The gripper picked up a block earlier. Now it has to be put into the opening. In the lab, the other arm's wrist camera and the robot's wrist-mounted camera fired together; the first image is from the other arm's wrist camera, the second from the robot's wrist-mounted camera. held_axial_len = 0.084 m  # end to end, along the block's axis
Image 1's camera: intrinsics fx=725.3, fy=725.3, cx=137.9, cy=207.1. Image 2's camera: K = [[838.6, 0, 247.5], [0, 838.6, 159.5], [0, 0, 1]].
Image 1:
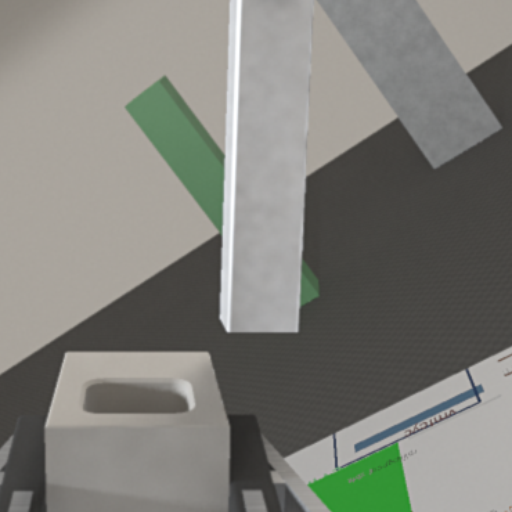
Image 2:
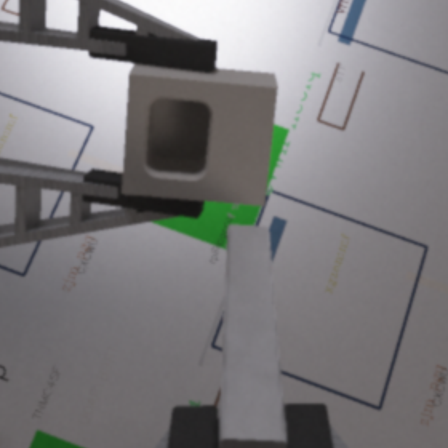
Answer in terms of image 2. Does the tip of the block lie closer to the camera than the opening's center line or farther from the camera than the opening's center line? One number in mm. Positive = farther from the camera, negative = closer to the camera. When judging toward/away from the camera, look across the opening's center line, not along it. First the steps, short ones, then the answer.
Image 2: tip at (246, 253), opening at (177, 139)
Image 1: tip at (258, 324), opening at (136, 394)
Let g be the gap along the axis, d the offset away from image 2's camera, and s the offset to the right in image 2
s ≈ 19.2 mm
In image 2 it looks 23.4 mm out along the axis: 0.28 g + 0.95 d - 0.16 s = 23.4
In image 1 it looks 14.2 mm out along the axis: 0.92 g + 0.39 s = 14.2
Solving: g = 7.3 mm, d = 25.7 mm
Answer: 25.7
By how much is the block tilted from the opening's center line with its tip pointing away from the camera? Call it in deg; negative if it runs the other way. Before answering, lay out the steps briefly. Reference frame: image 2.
If it were straight, the block would be seen about 24° from end-on
It's seen about 24° from end-on
Its back end leans 24 - 24 = 0°
Answer: 0
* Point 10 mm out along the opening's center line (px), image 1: (136, 343)
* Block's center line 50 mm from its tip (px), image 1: (267, 84)
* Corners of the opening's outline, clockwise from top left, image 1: (87, 379), (186, 379), (192, 411), (81, 412)
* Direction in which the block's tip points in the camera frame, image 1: [-0.01, 0.99, 0.15]
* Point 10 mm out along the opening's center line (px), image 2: (174, 150)
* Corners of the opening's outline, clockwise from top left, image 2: (150, 97), (211, 103), (204, 179), (145, 174)
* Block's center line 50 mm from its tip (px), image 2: (248, 361)
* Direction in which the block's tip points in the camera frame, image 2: [-0.01, -0.31, 0.95]
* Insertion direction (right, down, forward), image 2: [-0.01, -0.30, 0.96]
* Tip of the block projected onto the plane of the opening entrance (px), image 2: (246, 241)
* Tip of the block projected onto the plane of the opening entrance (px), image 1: (257, 357)
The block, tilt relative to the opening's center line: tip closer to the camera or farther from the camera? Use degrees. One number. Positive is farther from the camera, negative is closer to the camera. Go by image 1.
0
